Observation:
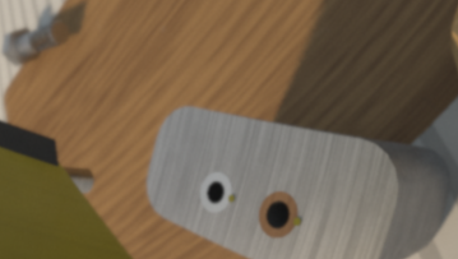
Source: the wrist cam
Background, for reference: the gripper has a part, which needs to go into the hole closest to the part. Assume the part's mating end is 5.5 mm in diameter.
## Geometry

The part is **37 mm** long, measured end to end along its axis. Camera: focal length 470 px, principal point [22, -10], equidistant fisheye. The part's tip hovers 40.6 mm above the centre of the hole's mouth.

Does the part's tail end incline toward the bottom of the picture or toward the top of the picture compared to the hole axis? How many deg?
down, 2°
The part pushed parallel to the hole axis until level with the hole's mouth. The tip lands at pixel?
[210, 188]
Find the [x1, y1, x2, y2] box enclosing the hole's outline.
[206, 181, 224, 203]
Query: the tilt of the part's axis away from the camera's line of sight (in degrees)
52°
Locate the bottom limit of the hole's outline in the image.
[214, 203]
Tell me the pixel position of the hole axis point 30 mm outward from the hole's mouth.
[130, 189]
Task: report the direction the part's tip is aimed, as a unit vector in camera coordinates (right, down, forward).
[0.86, 0.27, 0.43]
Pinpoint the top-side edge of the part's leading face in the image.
[89, 172]
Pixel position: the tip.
[88, 181]
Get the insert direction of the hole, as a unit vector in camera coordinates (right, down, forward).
[0.88, 0.28, 0.38]
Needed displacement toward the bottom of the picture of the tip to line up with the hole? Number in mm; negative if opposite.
1.1
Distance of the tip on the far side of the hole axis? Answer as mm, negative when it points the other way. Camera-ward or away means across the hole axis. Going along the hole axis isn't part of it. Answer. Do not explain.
1.8
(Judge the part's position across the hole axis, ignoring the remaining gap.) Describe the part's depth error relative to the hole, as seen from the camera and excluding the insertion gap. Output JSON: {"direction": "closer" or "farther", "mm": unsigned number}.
{"direction": "farther", "mm": 1.8}
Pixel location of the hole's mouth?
[215, 192]
